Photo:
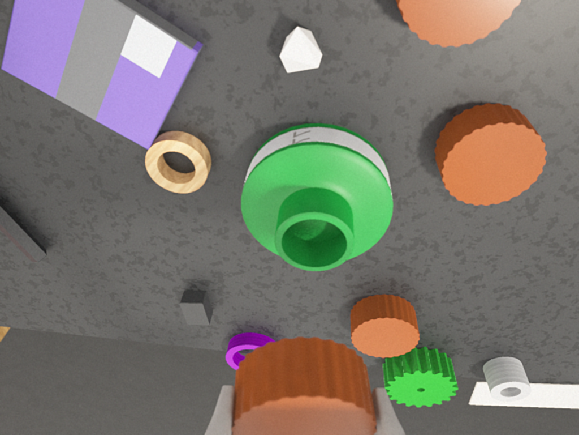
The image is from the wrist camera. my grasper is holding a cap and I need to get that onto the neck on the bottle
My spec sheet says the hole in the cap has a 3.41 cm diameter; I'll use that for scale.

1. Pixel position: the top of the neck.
[314, 244]

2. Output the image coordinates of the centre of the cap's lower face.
[301, 376]

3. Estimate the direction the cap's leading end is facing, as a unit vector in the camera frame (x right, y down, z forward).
[-0.02, -0.63, 0.78]

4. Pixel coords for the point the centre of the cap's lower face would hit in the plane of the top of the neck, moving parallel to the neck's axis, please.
[310, 241]

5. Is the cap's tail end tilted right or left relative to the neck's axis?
right

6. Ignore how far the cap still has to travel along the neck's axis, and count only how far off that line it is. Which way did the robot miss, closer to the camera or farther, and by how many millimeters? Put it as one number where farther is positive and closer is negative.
-1.7 mm

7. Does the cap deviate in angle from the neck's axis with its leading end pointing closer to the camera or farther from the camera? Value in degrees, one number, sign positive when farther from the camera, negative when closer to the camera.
+1

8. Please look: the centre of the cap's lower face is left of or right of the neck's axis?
left

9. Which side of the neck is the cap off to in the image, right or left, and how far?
Left, 1.8 mm

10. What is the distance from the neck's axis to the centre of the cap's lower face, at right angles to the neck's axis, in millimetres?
2.4 mm
